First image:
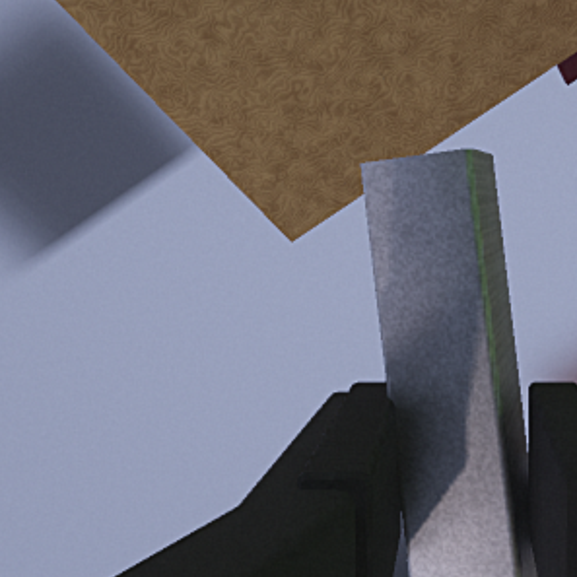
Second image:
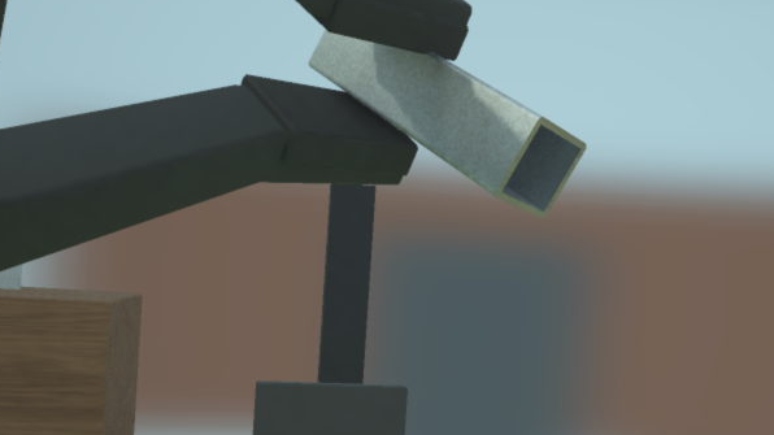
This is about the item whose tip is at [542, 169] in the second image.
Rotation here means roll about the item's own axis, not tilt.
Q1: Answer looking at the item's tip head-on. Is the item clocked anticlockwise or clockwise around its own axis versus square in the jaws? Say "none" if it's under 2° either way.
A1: clockwise
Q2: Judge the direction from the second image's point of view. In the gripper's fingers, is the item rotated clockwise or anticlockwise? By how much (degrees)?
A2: 14° clockwise
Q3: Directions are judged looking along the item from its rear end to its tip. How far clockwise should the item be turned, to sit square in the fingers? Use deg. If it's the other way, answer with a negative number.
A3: 14
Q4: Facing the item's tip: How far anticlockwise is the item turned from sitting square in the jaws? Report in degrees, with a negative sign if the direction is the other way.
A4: -14
